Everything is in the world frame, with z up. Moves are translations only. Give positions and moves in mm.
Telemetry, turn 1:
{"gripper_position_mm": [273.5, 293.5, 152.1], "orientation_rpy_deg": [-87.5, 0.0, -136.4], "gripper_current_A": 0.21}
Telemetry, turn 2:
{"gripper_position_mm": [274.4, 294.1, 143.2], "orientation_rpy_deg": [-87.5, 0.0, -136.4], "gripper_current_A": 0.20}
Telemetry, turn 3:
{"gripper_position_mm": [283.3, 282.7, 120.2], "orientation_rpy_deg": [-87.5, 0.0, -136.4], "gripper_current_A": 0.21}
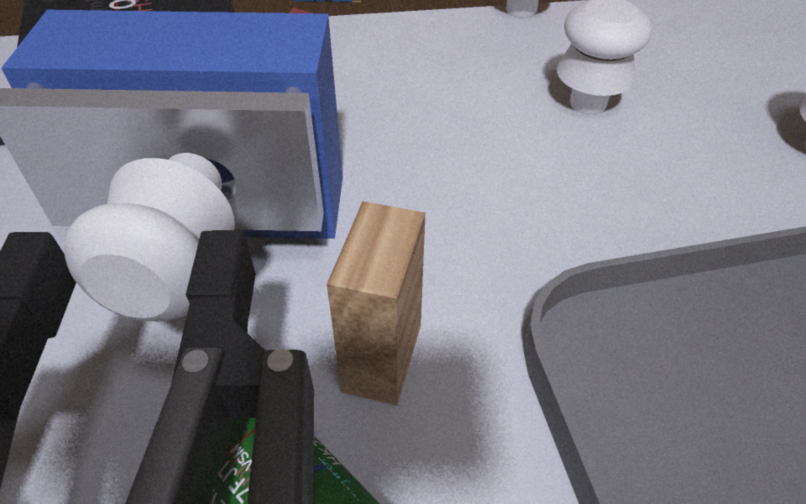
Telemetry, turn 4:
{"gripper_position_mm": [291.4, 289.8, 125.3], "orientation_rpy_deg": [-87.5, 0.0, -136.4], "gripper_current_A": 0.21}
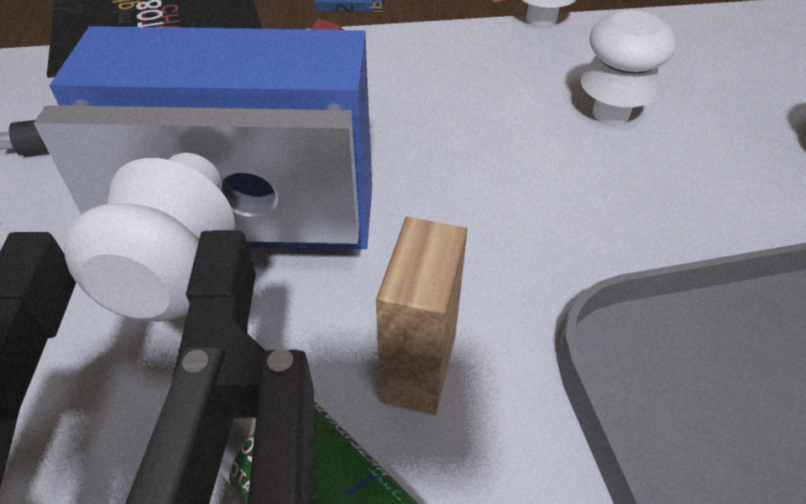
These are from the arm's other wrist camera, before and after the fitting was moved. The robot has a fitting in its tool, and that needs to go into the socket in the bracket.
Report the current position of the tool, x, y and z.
[291.4, 289.8, 125.3]
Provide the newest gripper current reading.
0.21 A
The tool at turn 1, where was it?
[273.5, 293.5, 152.1]
